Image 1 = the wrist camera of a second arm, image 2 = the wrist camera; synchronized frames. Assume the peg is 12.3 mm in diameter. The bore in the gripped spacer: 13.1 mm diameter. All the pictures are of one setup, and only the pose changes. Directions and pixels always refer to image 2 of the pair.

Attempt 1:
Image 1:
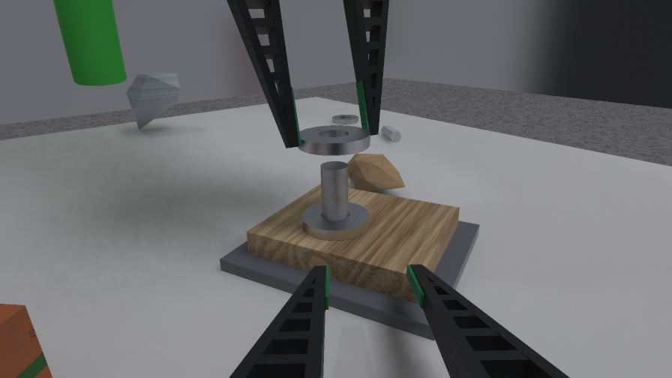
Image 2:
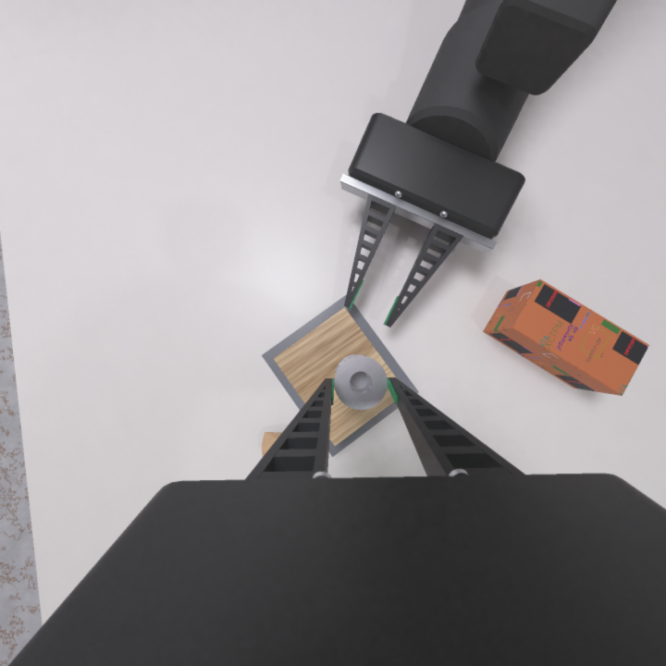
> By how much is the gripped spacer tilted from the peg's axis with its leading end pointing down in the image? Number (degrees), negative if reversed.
0
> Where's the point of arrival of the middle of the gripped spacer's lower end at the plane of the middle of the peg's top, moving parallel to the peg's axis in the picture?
[358, 379]

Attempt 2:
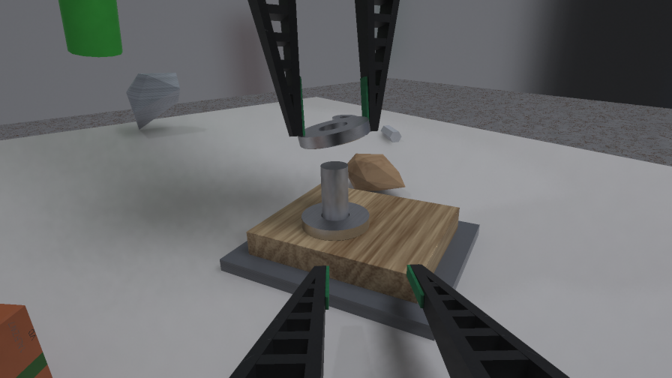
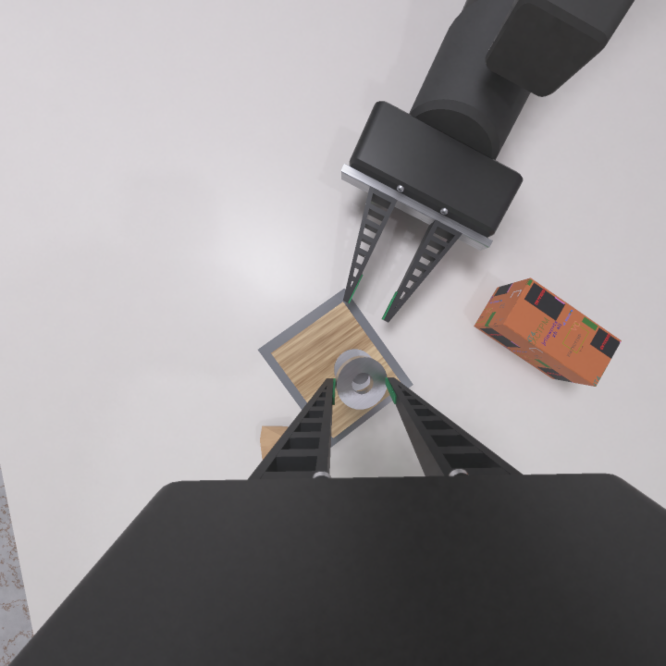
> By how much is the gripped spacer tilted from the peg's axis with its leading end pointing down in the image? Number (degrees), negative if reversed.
-7
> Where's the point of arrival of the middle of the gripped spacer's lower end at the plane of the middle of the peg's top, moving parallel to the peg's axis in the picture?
[357, 377]

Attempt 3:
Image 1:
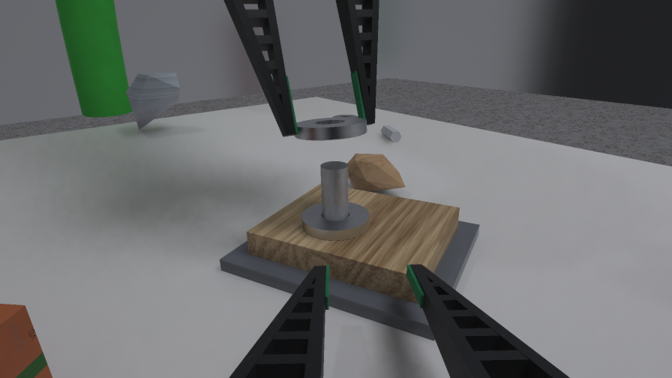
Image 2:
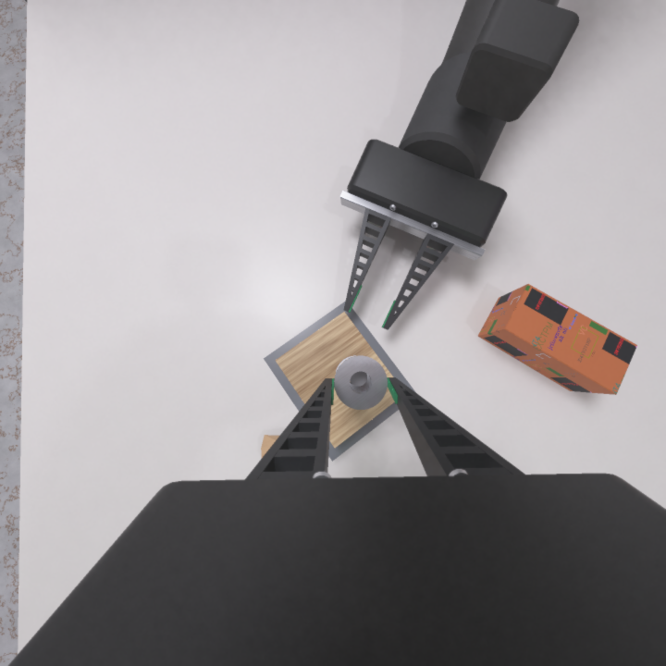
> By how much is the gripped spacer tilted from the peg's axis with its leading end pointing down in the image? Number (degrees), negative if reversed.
-5
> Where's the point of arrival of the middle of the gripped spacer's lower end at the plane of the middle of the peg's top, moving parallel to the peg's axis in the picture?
[358, 380]
